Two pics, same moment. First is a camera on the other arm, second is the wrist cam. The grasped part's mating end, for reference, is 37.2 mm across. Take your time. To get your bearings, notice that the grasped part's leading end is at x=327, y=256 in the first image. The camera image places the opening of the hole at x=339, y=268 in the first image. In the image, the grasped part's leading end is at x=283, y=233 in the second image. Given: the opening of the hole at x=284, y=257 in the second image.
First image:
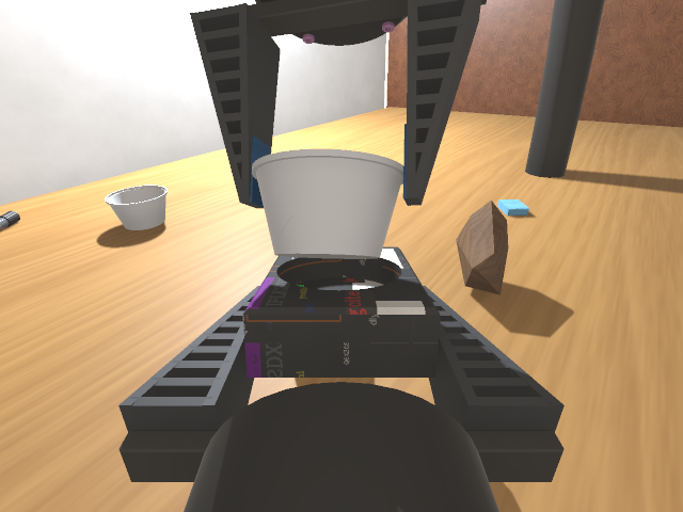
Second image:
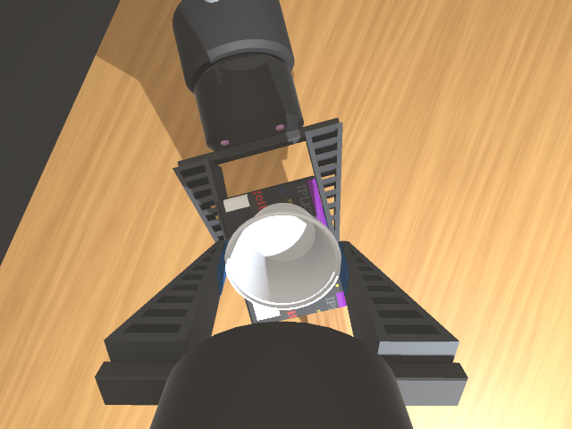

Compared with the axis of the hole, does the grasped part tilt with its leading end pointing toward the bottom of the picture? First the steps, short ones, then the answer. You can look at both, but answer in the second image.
Leading end at x=283, y=233
20 mm back along its center line: x=283, y=253
If it were straight, that would be at x=280, y=242
The difference has a component of 11.9 px toward the bottom of the picture
At about 1.98 px/mm, that's 11.9 / 1.98 = 6.0 mm
Its back end leans asin(6.0 / 20) = 17° that way, so its leading end points toward the top of the picture
Answer: No
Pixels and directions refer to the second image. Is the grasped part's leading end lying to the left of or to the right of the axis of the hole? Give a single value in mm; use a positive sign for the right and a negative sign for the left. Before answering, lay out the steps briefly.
Leading end at x=283, y=233, hole at x=284, y=257
Gap along the axis ≈ 9.4 mm
Pushed straight in, it lands at x=284, y=230
Its miss has a component of 0.0 px to the left
Scale that way ≈ 1.71 px/mm
Offset = 0.0 / 1.71 = 0.0 mm
Answer: 0.0
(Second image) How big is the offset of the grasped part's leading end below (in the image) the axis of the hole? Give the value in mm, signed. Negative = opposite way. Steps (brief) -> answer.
Leading end at x=283, y=233, hole at x=284, y=257
Gap along the axis ≈ 9.4 mm
Pushed straight in, it lands at x=284, y=230
Its miss has a component of 27.0 px toward the top of the picture
Scale that way ≈ 1.67 px/mm
Offset = 27.0 / 1.67 = 16.2 mm
Answer: -16.2
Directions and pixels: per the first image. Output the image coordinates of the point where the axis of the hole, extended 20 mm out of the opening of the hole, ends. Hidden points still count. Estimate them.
x=339, y=219
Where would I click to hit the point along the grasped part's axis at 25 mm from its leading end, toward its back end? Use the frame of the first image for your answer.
x=329, y=187
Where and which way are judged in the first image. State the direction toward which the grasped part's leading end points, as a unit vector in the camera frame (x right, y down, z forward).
[-0.03, 1.00, -0.05]
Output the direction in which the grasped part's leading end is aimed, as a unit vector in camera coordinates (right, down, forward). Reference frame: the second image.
[0.00, -0.44, 0.90]
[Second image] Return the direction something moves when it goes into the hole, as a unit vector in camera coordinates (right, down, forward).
[0.05, -0.15, 0.99]
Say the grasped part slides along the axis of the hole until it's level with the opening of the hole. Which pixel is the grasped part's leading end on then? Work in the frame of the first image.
x=327, y=281
